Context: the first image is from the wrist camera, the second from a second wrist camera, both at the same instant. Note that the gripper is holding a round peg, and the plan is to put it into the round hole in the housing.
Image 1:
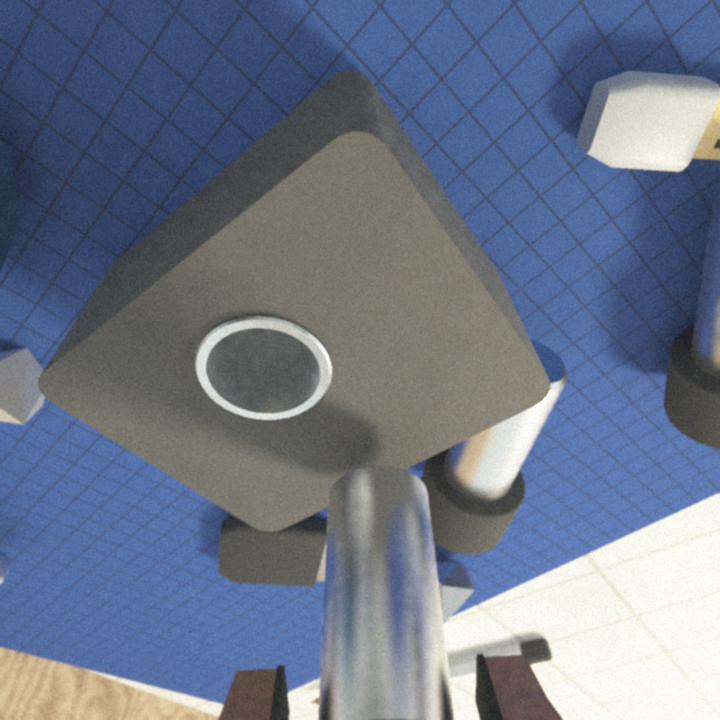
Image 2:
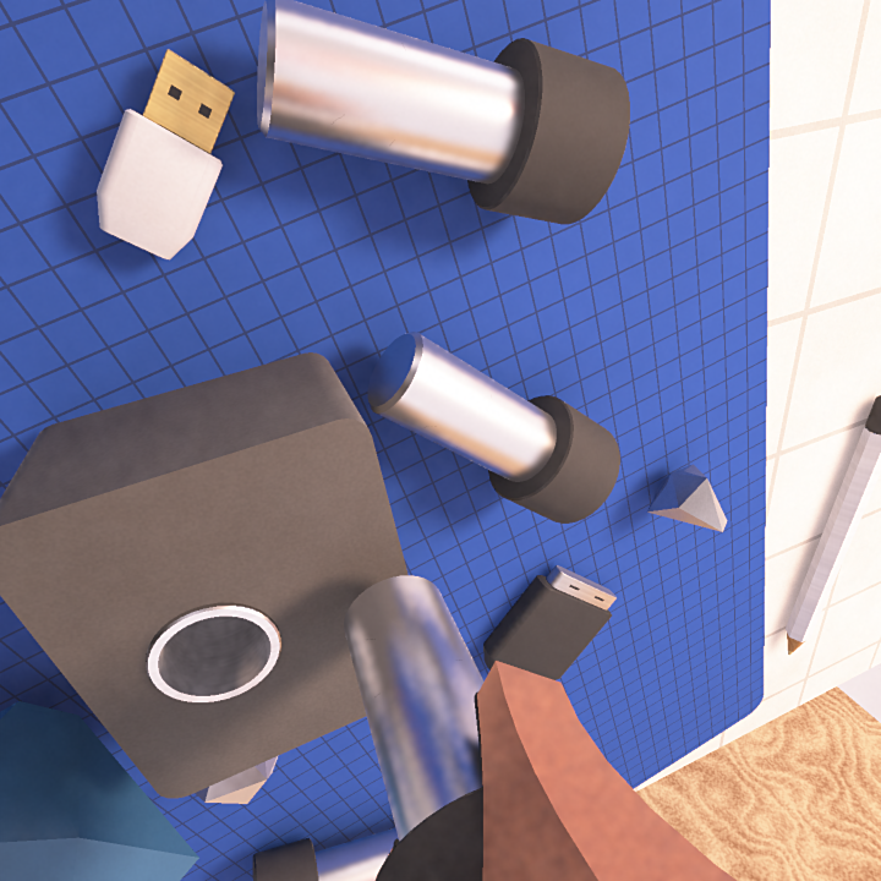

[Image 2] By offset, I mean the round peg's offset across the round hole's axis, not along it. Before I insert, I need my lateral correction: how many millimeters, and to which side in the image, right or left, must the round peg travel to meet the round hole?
35.7 mm, left
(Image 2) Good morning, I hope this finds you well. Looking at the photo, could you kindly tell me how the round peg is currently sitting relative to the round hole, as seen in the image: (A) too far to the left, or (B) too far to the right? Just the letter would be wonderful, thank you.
B
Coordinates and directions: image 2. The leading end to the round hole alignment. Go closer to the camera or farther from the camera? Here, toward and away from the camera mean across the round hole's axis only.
farther
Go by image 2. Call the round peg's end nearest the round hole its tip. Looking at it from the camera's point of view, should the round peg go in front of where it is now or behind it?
behind
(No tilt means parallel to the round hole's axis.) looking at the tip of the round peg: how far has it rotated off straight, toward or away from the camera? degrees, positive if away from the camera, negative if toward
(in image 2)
-2°
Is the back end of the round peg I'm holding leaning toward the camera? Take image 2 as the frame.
No.
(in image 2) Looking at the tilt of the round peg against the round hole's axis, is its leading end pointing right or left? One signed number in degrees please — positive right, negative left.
1
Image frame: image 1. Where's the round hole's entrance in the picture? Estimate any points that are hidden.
(263,373)
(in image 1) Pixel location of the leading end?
(377,493)
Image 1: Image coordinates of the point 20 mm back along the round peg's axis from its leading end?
(381,582)
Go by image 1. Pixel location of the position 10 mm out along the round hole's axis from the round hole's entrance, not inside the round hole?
(258,411)
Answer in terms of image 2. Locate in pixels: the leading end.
(392,611)
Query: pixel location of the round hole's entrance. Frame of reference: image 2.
(216,657)
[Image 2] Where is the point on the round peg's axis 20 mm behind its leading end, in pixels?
(422,691)
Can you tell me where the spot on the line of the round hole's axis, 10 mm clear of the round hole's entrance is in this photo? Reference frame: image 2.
(217,697)
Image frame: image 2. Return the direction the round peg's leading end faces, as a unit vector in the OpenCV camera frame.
[-0.34, -0.46, 0.82]
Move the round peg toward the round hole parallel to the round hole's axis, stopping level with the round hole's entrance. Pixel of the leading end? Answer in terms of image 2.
(384,590)
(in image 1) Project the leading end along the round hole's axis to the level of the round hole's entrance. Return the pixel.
(375,467)
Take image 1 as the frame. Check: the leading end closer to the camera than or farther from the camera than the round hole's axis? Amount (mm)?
27.6 mm farther
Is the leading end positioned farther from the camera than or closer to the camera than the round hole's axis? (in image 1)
farther
